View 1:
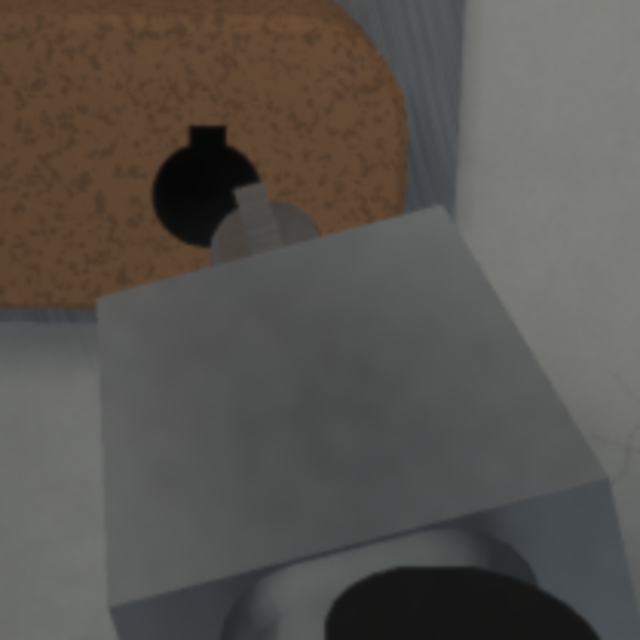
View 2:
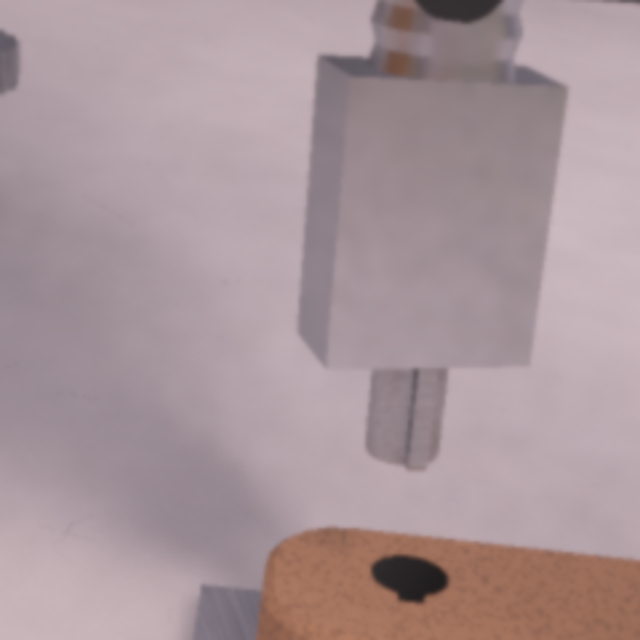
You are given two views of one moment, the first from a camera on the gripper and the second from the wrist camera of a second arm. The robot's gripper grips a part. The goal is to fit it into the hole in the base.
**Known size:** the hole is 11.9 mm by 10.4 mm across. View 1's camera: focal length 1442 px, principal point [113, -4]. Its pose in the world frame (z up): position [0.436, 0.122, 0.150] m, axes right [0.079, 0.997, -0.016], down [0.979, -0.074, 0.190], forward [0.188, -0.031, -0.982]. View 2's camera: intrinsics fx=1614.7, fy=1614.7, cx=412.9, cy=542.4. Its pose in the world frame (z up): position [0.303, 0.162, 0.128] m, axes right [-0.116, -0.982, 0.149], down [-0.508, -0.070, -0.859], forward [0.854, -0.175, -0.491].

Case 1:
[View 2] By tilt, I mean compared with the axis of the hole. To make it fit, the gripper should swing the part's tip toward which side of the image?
Left
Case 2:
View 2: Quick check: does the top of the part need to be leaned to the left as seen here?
No.
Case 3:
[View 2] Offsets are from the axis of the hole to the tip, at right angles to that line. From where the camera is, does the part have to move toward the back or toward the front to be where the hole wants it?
back
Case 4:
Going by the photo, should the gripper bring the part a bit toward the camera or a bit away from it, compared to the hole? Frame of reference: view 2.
A bit away from the camera, 2.0 mm.
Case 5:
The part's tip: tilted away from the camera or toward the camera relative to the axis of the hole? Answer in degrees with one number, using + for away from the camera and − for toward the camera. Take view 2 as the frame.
-4
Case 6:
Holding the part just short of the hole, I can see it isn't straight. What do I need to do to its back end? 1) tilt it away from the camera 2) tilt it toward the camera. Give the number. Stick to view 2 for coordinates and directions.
2
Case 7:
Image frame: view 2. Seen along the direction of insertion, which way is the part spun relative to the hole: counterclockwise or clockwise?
It's spun counterclockwise.
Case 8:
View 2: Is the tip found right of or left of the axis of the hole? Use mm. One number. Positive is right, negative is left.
-3.7
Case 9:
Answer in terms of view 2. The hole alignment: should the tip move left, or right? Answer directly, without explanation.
right
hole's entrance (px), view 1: [207, 194]
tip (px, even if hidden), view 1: [266, 250]
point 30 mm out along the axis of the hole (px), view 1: [226, 327]
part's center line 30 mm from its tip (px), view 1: [330, 465]
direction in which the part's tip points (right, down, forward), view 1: [-0.03, -0.27, 0.96]
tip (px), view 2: [401, 451]
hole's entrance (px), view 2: [410, 575]
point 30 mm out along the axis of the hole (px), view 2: [446, 365]
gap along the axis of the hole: 18.4 mm
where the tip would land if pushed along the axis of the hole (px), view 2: [380, 578]
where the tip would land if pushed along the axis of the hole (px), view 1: [248, 179]
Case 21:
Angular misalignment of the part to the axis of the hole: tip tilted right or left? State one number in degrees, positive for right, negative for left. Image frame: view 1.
-2
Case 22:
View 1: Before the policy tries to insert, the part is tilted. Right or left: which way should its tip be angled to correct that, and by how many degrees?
Right, 2 degrees
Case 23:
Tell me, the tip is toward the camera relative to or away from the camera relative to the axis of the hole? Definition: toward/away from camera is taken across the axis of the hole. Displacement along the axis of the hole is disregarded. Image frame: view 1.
toward
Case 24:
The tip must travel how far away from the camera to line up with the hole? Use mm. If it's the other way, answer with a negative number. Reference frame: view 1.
+0.8
